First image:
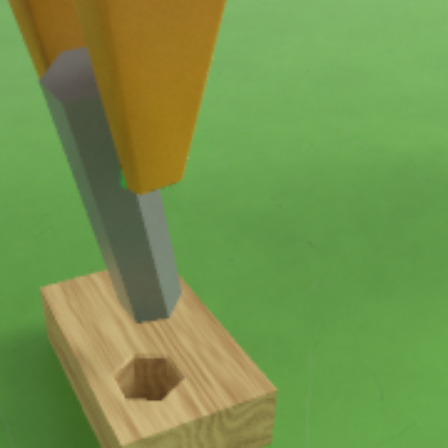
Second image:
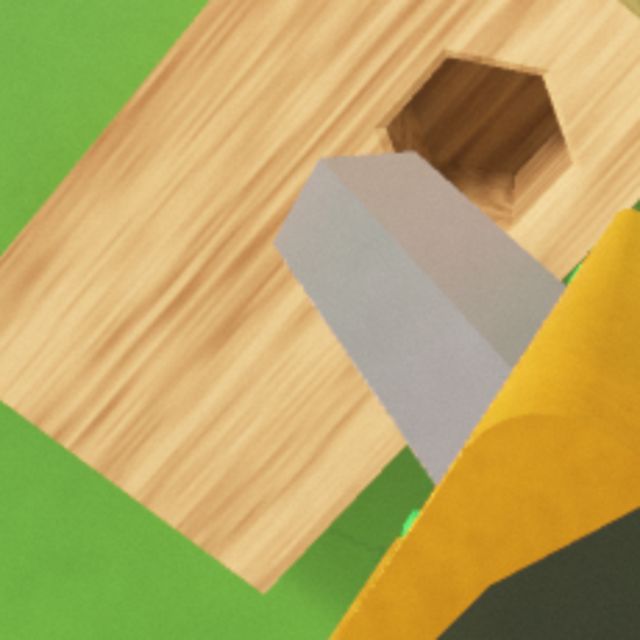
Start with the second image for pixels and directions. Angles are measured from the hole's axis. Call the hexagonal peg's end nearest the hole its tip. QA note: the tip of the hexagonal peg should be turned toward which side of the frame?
Right
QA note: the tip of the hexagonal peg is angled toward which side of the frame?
Left
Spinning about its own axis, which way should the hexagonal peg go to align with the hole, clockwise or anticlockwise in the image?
It should go clockwise.
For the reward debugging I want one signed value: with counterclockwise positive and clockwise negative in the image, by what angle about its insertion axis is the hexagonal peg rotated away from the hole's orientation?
9.4°
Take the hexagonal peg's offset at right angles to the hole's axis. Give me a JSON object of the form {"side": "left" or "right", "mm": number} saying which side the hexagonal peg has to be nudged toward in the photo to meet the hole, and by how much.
{"side": "right", "mm": 9.2}
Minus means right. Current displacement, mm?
9.2 mm
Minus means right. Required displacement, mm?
-9.2 mm
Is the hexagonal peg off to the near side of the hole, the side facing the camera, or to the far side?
far
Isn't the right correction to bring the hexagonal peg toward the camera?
Yes
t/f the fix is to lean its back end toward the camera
false
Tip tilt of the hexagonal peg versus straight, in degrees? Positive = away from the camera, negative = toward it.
+6.3°
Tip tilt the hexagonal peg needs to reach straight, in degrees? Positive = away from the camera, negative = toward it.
-6.3°
